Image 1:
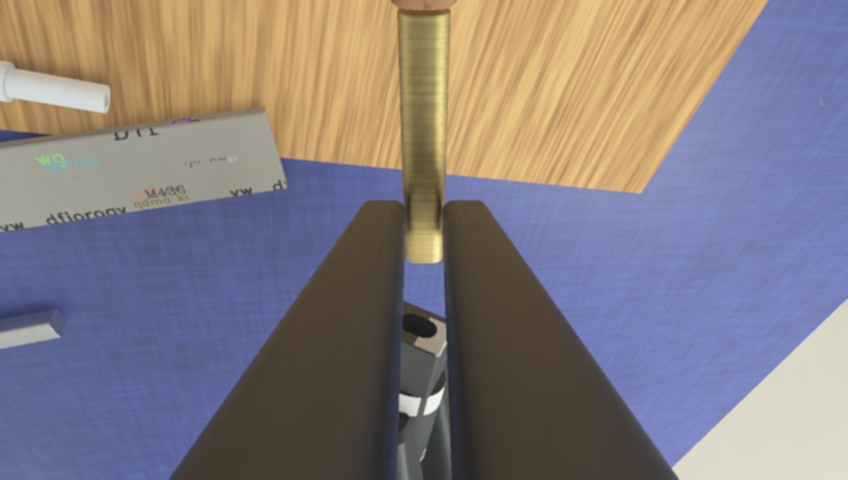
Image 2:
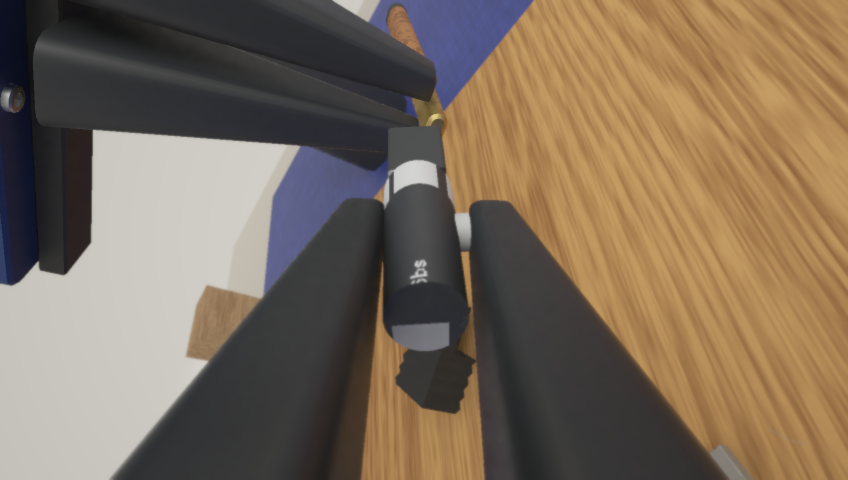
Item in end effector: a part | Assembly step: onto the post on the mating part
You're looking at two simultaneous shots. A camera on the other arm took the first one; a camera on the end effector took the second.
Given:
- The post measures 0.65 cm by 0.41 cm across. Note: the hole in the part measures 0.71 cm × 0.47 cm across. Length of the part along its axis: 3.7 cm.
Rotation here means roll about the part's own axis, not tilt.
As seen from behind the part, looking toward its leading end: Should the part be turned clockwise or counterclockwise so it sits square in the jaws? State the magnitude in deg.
Clockwise, 2°

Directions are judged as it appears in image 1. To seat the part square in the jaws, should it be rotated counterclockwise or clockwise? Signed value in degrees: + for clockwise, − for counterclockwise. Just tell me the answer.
-2
